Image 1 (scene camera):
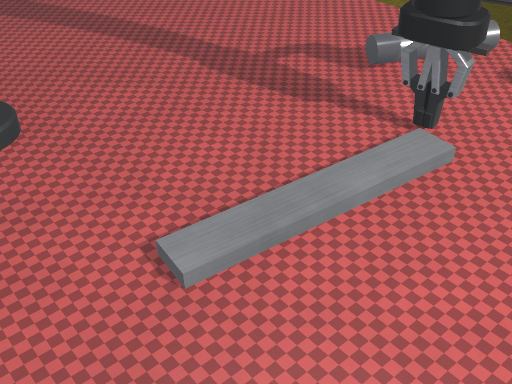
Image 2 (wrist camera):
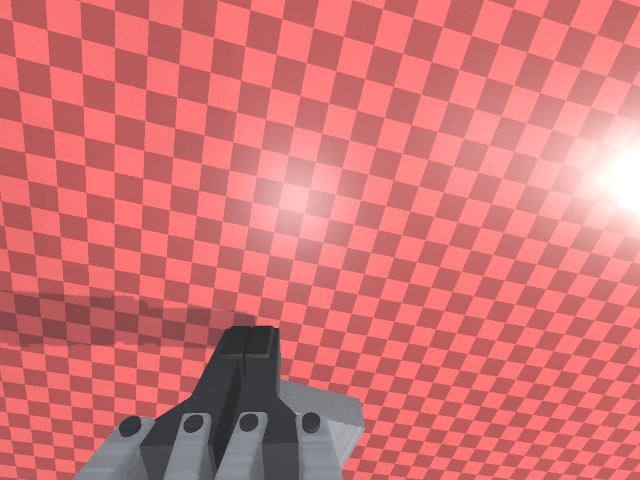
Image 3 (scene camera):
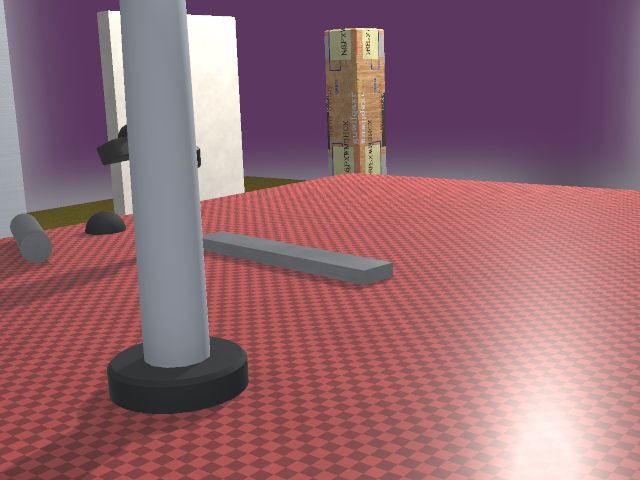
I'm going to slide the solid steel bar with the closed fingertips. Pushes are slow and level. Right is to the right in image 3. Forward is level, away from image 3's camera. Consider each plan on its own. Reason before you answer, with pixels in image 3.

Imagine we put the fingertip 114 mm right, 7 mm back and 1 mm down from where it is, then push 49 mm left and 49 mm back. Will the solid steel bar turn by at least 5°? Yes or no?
Center of mass: [284, 254]
Path: [272, 240] to [225, 251]
Looking along the push, its line passes 71 mm right of the center of mass.
Pushing on the right turns it counterclockwise.
Answer: Yes

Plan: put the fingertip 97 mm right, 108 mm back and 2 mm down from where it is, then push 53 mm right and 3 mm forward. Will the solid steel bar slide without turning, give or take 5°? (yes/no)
Center of mass: [284, 254]
Path: [250, 261] to [300, 259]
Looking along the push, its line passes 18 mm right of the center of mass.
Pushing on the right turns it counterclockwise.
Answer: no
